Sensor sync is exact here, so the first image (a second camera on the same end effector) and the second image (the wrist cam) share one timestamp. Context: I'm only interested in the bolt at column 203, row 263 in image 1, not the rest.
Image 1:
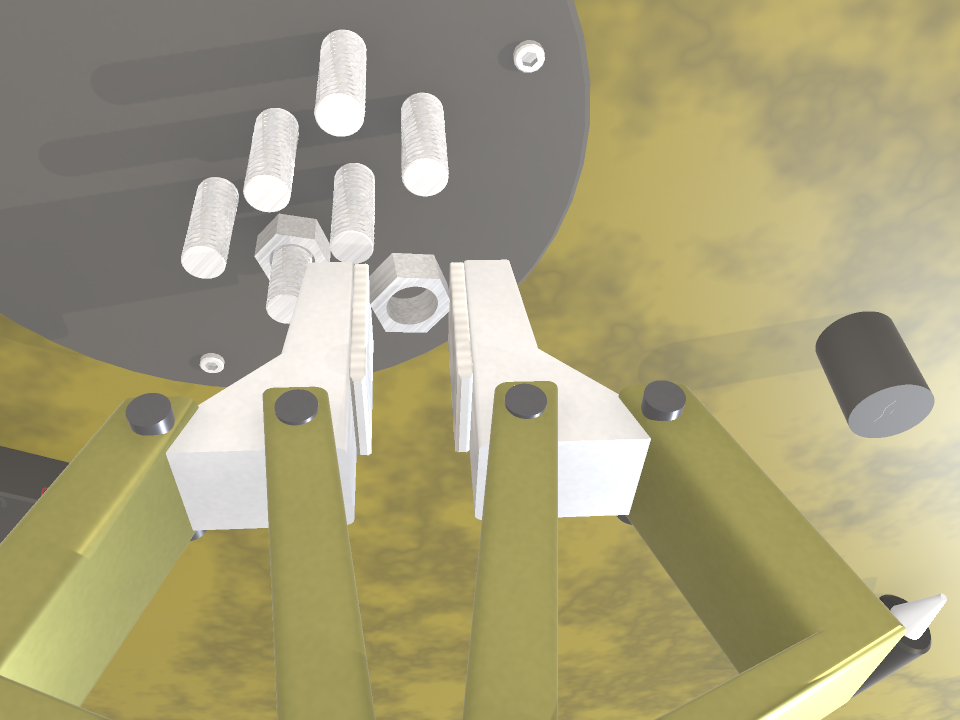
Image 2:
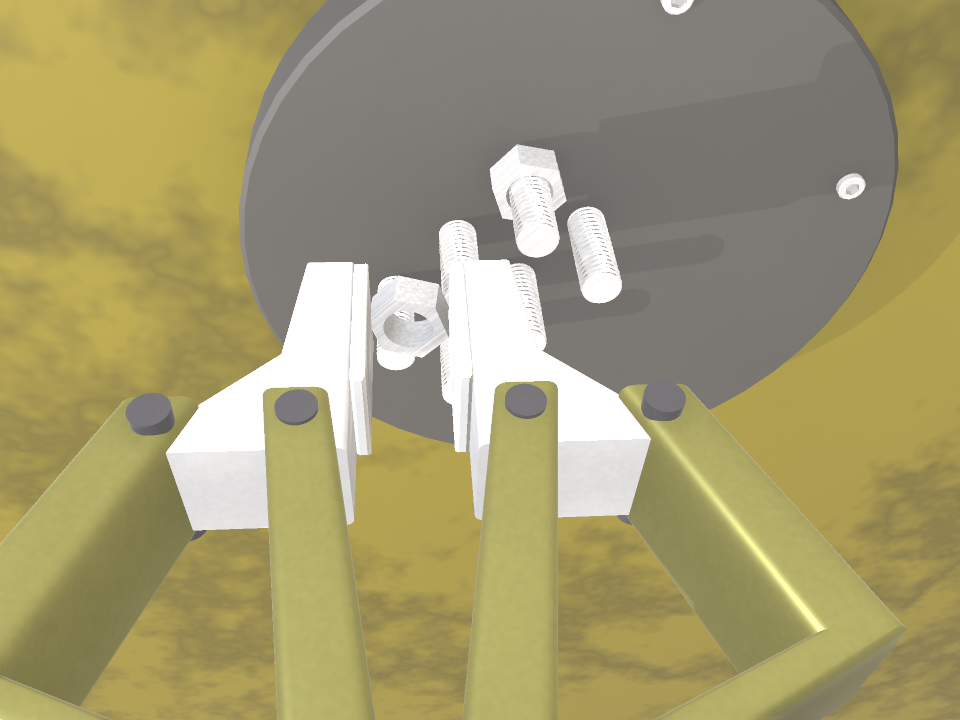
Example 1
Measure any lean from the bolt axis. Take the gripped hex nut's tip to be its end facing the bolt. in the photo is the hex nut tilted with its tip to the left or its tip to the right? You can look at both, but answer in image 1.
left
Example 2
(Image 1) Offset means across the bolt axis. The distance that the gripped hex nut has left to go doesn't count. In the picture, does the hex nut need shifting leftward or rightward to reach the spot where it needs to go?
It needs shifting leftward.
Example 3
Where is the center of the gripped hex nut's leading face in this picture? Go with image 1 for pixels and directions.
x=406, y=280
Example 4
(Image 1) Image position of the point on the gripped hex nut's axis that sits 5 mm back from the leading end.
x=412, y=305
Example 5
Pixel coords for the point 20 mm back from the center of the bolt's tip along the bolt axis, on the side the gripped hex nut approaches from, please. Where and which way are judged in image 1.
x=179, y=374
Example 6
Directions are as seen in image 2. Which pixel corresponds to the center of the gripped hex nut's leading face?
x=412, y=303
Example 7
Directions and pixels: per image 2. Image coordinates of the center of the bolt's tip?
x=602, y=289
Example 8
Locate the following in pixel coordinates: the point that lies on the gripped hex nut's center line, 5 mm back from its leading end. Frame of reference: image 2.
x=408, y=329
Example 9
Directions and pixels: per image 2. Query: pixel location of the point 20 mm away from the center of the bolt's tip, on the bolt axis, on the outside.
x=627, y=395
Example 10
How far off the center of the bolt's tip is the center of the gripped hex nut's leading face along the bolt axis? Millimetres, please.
3.1 mm
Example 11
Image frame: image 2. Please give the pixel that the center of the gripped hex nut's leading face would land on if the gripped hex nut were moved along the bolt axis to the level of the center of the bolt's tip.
x=412, y=288
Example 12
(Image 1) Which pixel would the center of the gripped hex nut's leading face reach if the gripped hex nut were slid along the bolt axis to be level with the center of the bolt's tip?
x=406, y=264
